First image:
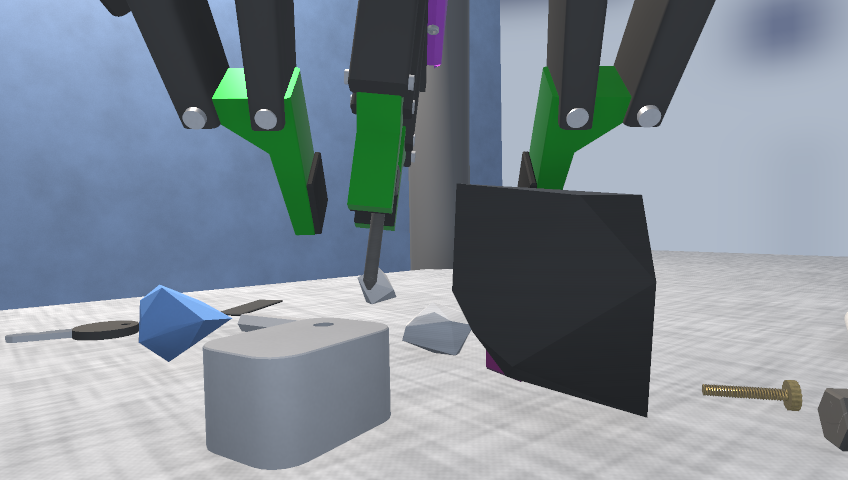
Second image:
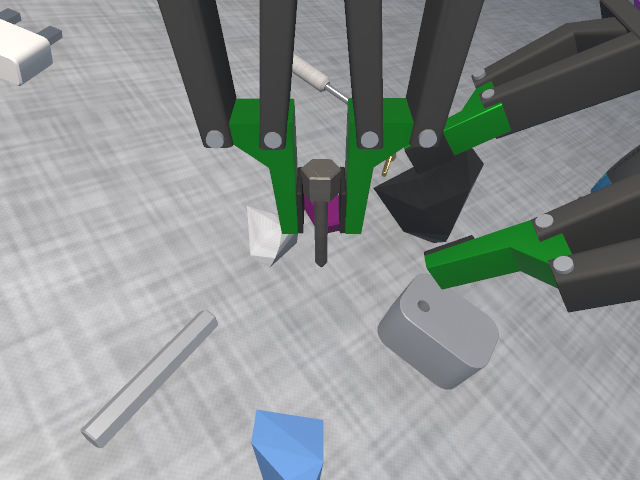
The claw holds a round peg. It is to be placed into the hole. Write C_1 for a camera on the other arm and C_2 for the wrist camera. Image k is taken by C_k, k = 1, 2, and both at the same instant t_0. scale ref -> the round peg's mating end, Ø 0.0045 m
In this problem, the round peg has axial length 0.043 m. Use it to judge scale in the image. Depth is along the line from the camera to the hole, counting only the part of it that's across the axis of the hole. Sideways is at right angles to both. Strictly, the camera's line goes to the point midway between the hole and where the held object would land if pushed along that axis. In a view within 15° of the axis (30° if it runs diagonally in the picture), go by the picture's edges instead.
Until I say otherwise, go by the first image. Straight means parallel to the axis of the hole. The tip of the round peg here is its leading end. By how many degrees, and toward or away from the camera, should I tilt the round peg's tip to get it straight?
17 degrees, away from the camera.
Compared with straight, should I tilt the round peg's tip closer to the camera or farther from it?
Farther from the camera.
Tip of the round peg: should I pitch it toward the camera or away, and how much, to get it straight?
Away, 17°
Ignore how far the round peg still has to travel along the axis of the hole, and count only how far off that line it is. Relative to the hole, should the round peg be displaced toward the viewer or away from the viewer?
Toward the viewer
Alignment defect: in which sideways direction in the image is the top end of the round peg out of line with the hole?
Right
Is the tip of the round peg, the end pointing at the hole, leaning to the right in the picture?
No
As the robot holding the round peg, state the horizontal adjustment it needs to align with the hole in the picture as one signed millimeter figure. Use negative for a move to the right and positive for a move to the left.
+13 mm
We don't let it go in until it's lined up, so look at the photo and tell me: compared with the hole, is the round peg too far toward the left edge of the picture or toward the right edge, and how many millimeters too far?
Toward the right edge, 13 mm
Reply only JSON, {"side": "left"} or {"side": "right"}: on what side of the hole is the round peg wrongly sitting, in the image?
{"side": "right"}
